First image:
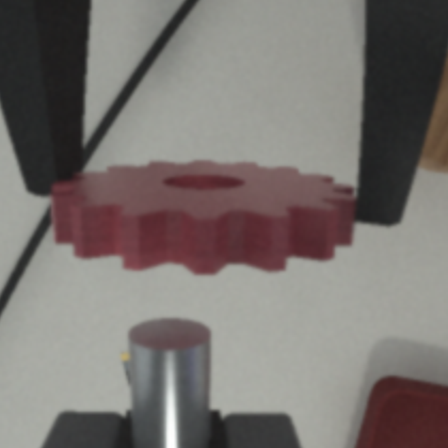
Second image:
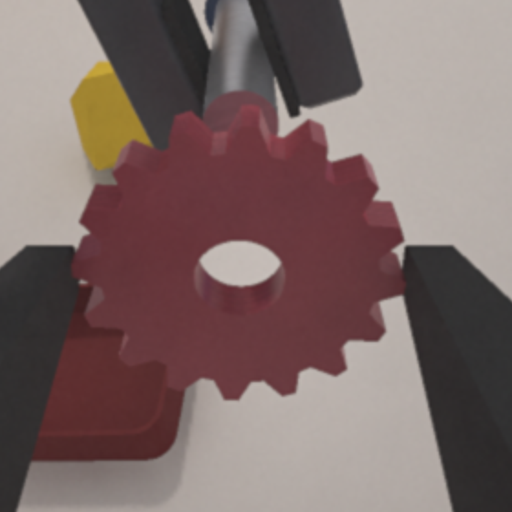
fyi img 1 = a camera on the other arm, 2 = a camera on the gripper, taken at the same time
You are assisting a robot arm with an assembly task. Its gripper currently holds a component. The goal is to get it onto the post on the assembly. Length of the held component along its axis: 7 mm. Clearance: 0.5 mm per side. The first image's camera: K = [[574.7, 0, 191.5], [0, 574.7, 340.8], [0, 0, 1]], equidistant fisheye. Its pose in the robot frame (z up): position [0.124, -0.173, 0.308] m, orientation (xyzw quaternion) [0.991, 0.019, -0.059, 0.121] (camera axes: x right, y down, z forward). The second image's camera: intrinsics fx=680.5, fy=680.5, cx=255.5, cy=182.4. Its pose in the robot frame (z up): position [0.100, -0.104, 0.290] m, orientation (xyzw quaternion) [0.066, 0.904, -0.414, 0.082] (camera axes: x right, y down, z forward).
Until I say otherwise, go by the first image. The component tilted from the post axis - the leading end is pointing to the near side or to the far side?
far side
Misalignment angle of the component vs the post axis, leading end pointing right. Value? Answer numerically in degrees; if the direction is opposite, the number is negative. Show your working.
Leading end at (203, 225)
10 mm back along its center line: (204, 164)
If it were straight, that would be at (203, 164)
The difference has a component of 0.0 px right
At about 6.35 px/mm, that's 0.0 / 6.35 = 0.0 mm
Its rear end leans asin(0.0 / 10) = 0° that way
So: 0
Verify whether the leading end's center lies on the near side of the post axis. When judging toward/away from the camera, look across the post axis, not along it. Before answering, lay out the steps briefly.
The first image: leading end at (203, 225), post at (169, 333)
The second image: leading end at (240, 251), post at (240, 126)
Let g be the gap along the axis, d the offset away from the first image's camera, and s the offset to the right in the first image
s ≈ 5.2 mm
In the first image it looks 17.4 mm out along the axis: 0.92 g + 0.39 d - 0.01 s = 17.4
In the second image it looks 19.3 mm out along the axis: 0.44 g + 0.84 d + 0.32 s = 19.3
Solving: g = 12.9 mm, d = 14.2 mm
So: no
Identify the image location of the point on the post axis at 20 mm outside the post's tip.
(168, 196)
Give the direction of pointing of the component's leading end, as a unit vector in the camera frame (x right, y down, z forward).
[0.00, 0.90, 0.44]
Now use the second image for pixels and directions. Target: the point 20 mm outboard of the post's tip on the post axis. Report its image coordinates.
(240, 192)
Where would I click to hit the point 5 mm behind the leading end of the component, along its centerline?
(239, 270)
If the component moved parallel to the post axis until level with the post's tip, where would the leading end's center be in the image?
(240, 205)
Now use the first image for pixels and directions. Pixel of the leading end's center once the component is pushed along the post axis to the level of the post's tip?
(202, 300)
